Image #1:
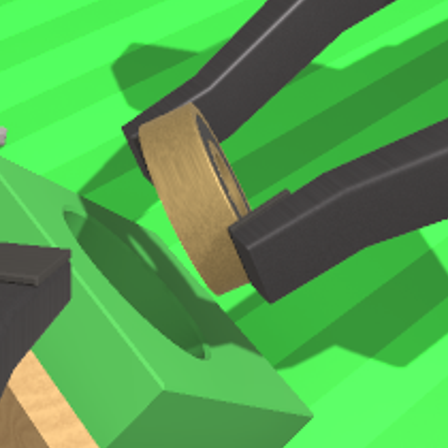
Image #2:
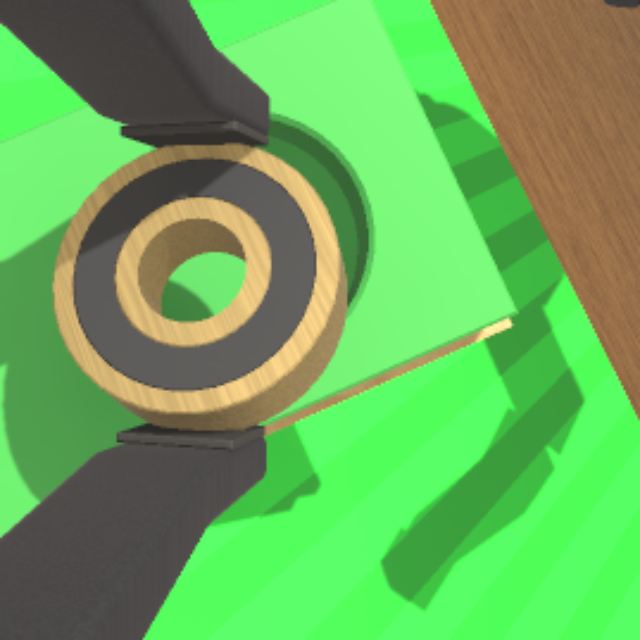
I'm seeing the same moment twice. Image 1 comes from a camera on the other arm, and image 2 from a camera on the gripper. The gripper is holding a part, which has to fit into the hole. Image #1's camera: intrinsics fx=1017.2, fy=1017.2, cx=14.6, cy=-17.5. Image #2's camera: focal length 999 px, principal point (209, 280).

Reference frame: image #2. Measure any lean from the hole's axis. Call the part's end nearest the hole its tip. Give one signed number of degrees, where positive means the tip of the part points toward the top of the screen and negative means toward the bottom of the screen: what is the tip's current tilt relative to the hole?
-16

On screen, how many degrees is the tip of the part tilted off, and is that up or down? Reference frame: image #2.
16°, down

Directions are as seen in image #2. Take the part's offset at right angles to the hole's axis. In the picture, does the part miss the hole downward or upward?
It misses downward in the picture.

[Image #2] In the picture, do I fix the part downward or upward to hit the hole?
Fix it upward in the picture.

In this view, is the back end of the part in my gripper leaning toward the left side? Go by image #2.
Yes

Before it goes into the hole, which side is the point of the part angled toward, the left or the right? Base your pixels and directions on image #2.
It's angled toward the right.
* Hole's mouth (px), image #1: (135, 279)
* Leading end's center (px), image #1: (180, 208)
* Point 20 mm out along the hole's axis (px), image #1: (198, 215)
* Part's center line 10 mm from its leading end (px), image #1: (219, 190)
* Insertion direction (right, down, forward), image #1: [-0.68, 0.73, 0.07]
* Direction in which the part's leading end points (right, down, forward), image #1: [-0.87, 0.45, 0.20]
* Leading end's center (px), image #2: (211, 300)
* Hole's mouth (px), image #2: (245, 237)
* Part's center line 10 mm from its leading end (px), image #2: (196, 277)
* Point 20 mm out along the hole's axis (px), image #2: (251, 220)
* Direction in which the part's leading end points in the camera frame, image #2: [0.22, 0.36, 0.91]
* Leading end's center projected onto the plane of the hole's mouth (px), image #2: (209, 306)
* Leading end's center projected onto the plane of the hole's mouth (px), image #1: (131, 258)

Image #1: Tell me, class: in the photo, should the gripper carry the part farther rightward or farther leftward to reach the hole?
It should carry it farther rightward.

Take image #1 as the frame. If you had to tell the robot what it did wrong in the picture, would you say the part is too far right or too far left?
I'd say it's too far left.

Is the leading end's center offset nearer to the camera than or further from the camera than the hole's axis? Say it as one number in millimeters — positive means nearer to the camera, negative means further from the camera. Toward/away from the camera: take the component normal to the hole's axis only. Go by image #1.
-13

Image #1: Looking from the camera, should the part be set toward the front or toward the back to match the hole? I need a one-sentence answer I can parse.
It should be set toward the front.

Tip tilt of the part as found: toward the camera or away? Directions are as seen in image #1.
As found, the tip is tilted 2° away from the camera.

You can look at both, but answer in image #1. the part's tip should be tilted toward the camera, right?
yes
